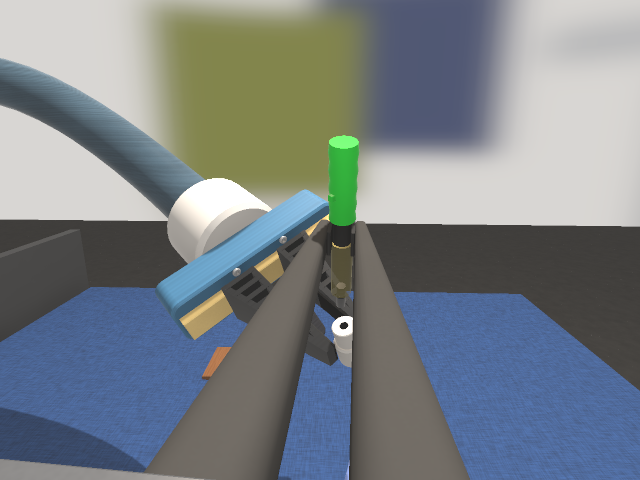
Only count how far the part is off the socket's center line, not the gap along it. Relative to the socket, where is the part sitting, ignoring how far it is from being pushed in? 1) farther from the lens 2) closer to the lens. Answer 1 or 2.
2

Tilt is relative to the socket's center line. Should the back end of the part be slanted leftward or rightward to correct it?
It should be slanted leftward.

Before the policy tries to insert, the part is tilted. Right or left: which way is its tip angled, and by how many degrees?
Left, 13 degrees

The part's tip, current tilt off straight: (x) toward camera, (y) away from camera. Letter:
y

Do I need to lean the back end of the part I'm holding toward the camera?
No.

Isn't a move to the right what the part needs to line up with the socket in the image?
No

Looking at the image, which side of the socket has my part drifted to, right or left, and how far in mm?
Right, 2 mm

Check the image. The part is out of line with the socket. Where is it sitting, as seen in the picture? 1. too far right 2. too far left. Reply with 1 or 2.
1
